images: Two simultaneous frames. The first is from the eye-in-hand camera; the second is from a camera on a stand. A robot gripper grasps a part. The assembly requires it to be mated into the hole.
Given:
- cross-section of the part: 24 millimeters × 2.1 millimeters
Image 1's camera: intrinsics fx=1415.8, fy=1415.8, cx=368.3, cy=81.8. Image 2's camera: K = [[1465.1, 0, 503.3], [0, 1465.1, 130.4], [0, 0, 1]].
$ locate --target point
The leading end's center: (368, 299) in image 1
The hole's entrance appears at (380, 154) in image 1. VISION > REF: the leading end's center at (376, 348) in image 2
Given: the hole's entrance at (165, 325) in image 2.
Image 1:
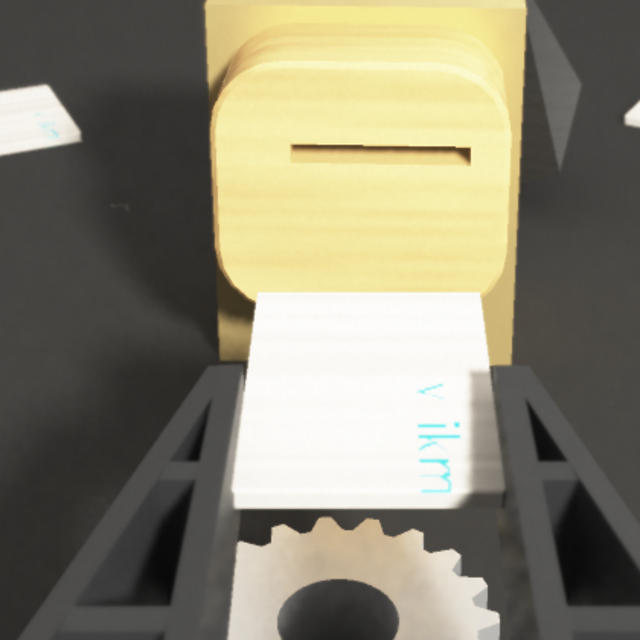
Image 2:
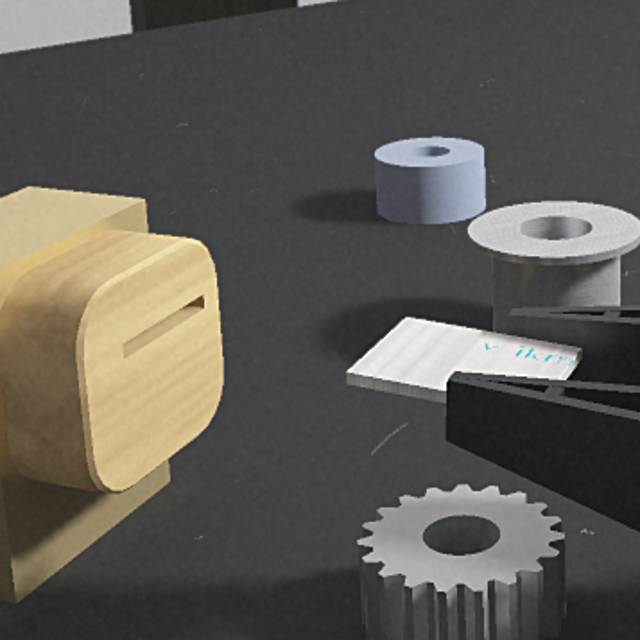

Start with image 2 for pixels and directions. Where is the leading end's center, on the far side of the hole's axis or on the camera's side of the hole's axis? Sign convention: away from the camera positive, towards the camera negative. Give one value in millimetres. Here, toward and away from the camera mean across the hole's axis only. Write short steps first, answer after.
Image 2: leading end at (376, 348), hole at (165, 325)
Image 1: leading end at (368, 299), hole at (380, 154)
Let g be the gap along the axis, d the offset away from image 2's camera, and s the offset downward in image 2
s ≈ -1.1 mm
In image 2 it looks 34.6 mm out along the axis: 0.83 g + 0.55 d = 34.6
In image 1 it looks 0.0 mm across the axis (right is positive): 0.93 d - 0.37 s = 0.0
Solving: g = 42.0 mm, d = -0.4 mm
Answer: -0.4

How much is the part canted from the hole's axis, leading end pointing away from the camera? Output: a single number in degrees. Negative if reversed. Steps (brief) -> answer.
If it were straight, the part would be seen about 65° from end-on
It's seen about 68° from end-on
Its back end leans 68 - 65 = 3° away from the camera, so its leading end points towards the camera
Answer: -3

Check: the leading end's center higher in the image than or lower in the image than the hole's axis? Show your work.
Leading end at (376, 348), hole at (165, 325)
Gap along the axis ≈ 41.8 mm
Pushed straight in, it lands at (164, 318)
Its miss has a component of 6.4 px up in the image
Scale that way ≈ 5.73 px/mm
Offset = 6.4 / 5.73 = 1.1 mm
Answer: Higher

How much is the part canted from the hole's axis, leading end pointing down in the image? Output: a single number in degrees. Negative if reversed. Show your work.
Leading end at (376, 348)
20 mm back along its center line: (489, 369)
If it were straight, that would be at (487, 364)
The difference has a component of 4.9 px down in the image
At about 6.27 px/mm, that's 4.9 / 6.27 = 0.8 mm
Its back end leans asin(0.8 / 20) = 2° that way, so its leading end points up in the image
Answer: -2

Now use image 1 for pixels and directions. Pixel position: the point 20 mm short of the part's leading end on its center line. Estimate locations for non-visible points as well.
(368, 414)

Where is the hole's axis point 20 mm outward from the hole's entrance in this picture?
(375, 220)

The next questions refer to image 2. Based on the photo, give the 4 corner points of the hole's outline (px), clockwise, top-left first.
(122, 344), (203, 294), (204, 308), (123, 359)

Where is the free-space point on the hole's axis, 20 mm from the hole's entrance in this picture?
(263, 339)

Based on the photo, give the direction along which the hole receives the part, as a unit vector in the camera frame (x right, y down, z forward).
[-0.93, -0.07, 0.37]

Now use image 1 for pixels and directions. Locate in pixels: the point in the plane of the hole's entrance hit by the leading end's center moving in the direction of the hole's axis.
(380, 146)
